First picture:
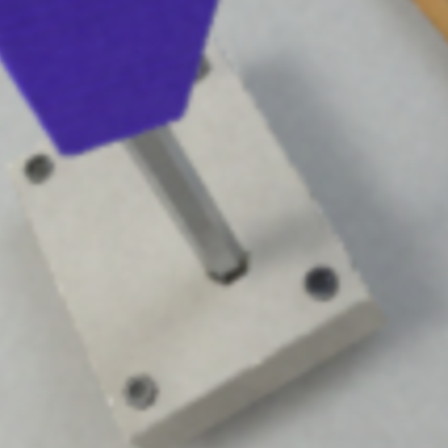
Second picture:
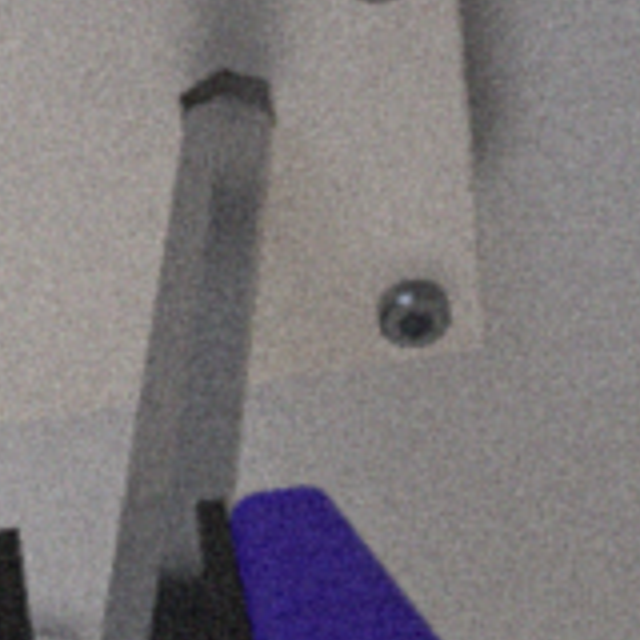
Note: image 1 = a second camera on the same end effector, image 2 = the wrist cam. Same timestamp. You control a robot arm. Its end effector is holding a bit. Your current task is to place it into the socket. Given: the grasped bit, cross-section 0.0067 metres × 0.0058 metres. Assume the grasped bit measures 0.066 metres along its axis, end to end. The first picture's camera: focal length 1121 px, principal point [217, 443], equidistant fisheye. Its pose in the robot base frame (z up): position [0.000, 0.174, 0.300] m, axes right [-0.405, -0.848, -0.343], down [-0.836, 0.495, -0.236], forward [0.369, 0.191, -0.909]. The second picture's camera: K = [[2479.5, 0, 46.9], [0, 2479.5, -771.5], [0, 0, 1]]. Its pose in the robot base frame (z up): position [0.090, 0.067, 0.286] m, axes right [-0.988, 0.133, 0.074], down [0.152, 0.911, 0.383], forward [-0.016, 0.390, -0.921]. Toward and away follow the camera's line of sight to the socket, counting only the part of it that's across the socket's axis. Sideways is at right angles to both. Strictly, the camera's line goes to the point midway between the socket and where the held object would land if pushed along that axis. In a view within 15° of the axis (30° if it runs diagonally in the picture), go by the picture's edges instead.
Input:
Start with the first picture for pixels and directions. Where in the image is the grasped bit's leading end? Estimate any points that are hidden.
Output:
[223, 259]
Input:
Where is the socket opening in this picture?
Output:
[227, 264]
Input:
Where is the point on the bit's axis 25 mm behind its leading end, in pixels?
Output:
[156, 153]
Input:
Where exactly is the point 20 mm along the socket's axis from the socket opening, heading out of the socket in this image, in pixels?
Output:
[179, 209]
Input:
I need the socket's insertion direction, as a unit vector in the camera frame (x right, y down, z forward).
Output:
[0.34, 0.24, 0.91]
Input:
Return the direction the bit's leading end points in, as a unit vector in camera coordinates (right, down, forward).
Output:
[0.36, 0.45, 0.81]
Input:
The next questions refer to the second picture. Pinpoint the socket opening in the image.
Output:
[227, 111]
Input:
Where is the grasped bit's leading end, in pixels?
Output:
[229, 129]
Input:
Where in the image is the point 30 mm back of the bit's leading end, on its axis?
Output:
[181, 483]
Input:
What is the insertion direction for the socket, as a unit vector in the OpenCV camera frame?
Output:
[-0.07, -0.38, 0.92]
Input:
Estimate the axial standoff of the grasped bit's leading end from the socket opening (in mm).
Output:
2 mm
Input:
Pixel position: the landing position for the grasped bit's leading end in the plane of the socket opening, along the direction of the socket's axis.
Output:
[226, 111]
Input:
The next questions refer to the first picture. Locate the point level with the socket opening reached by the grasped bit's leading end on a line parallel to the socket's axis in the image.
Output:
[227, 263]
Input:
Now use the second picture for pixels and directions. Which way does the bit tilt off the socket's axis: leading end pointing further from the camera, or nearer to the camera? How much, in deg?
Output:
Further, 5°
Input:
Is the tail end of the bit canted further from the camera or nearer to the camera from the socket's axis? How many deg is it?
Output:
Nearer, 5°
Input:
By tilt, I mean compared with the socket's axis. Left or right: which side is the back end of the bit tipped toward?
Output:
Left
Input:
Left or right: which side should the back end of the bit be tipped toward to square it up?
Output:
Right
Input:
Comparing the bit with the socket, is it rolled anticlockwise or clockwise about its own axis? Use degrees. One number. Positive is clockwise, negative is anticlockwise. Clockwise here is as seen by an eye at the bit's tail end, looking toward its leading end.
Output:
2
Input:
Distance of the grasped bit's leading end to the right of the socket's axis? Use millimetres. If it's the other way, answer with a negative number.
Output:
0
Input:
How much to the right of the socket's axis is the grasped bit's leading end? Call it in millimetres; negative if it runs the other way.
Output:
0
